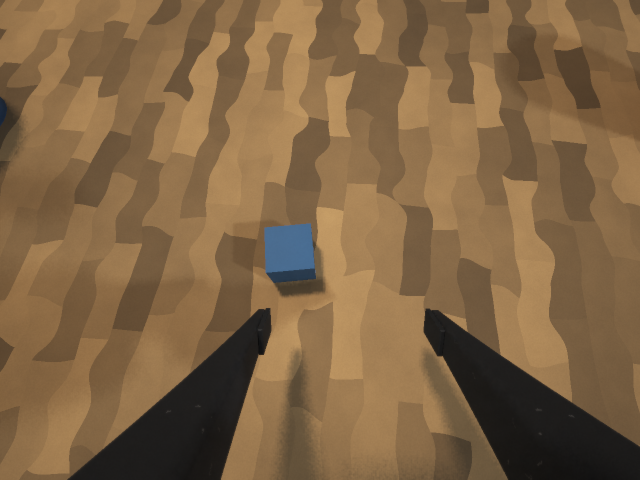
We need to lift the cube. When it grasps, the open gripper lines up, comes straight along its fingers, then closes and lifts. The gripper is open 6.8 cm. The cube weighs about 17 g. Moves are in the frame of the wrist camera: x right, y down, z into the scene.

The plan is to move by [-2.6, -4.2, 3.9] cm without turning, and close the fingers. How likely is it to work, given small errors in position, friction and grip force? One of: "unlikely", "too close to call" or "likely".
likely
